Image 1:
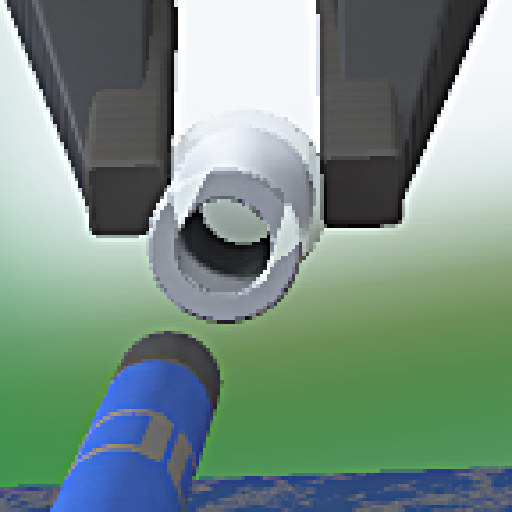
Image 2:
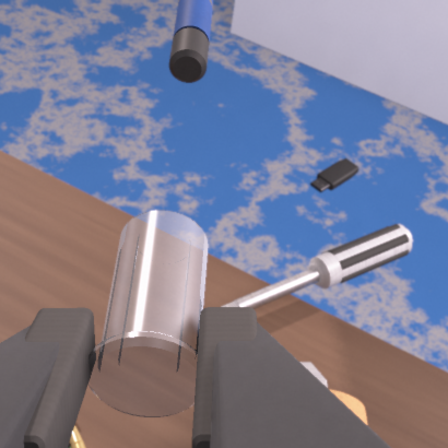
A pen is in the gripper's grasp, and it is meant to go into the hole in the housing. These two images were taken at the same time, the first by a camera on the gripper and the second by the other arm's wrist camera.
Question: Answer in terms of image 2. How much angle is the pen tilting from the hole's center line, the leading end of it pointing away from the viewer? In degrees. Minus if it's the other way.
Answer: 0
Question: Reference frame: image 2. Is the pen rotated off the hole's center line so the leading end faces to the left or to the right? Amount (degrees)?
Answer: 0°
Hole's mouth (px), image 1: (224, 247)
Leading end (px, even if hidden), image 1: (170, 379)
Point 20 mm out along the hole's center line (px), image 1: (207, 291)
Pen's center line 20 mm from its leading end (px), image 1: (144, 446)
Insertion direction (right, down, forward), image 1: [0.09, -0.35, 0.93]
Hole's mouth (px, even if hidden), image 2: (164, 242)
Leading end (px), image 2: (187, 68)
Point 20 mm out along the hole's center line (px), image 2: (173, 167)
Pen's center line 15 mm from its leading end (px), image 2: (192, 31)
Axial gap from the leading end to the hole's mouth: 53.0 mm
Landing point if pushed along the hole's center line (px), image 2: (165, 242)
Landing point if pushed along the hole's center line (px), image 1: (222, 247)
